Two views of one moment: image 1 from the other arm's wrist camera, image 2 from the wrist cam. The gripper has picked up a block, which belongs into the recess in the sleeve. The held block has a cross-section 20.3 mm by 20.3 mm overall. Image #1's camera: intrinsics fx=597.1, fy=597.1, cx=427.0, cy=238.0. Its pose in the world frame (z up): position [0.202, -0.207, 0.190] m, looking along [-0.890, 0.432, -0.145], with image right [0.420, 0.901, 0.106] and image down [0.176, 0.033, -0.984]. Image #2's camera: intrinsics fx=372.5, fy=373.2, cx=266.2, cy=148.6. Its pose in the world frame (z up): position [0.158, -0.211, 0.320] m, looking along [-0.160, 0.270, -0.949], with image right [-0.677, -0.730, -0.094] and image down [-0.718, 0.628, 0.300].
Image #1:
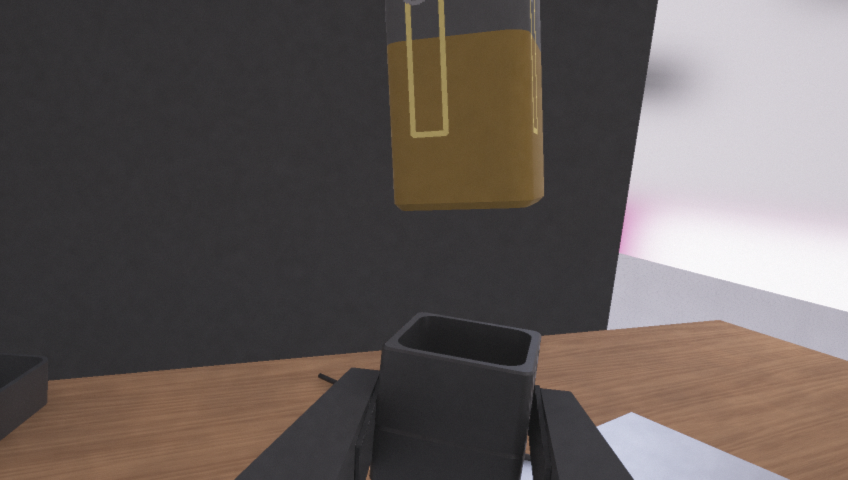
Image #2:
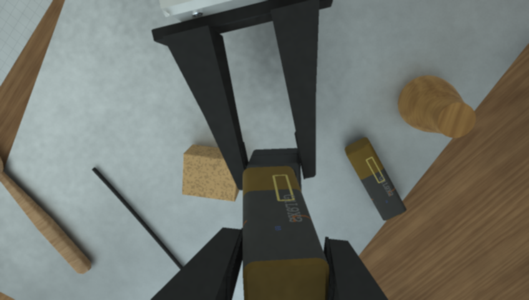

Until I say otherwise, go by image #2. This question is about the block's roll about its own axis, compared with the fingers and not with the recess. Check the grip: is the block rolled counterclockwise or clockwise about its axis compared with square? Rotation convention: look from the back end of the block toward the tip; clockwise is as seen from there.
Counterclockwise
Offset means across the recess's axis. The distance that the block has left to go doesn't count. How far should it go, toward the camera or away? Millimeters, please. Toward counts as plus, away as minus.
-9.8 mm
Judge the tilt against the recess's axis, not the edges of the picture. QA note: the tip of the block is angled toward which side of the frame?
Left
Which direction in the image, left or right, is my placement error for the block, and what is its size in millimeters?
Left, 2.2 mm
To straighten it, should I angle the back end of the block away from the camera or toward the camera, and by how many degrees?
Away from the camera, 2 degrees
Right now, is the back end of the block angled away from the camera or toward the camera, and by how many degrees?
Toward the camera, 2 degrees
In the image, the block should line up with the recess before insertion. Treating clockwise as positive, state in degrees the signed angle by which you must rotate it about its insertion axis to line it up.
-3°
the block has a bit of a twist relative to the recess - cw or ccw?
cw
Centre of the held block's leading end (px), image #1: (473, 205)
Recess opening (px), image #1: (467, 338)
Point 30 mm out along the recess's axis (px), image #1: (488, 168)
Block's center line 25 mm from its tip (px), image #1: (467, 39)
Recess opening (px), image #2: (274, 188)
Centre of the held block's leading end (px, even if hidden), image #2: (268, 189)
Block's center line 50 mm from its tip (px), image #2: (280, 263)
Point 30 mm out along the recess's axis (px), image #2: (268, 219)
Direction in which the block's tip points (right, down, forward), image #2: [-0.06, -0.30, 0.95]
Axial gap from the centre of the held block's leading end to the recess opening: 24.2 mm
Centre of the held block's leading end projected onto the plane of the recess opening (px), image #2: (273, 168)
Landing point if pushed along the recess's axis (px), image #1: (455, 355)
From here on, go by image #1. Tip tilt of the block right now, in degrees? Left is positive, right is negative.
-9°
